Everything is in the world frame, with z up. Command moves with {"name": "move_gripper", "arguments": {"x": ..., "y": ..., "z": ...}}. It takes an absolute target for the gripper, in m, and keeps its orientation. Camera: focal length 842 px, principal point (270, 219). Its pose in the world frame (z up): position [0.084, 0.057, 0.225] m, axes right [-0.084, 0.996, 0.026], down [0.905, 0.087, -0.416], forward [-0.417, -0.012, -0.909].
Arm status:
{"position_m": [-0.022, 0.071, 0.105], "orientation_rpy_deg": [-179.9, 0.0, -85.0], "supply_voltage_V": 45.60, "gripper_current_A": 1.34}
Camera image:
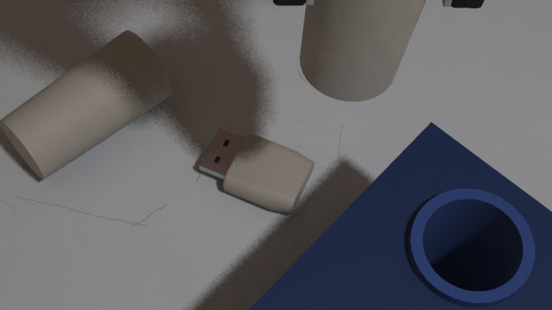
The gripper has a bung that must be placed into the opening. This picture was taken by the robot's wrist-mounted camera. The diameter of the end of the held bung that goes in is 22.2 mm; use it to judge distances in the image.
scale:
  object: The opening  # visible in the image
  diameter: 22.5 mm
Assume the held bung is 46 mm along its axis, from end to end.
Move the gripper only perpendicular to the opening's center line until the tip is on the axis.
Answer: {"name": "move_gripper", "arguments": {"x": 0.006, "y": 0.103, "z": 0.105}}
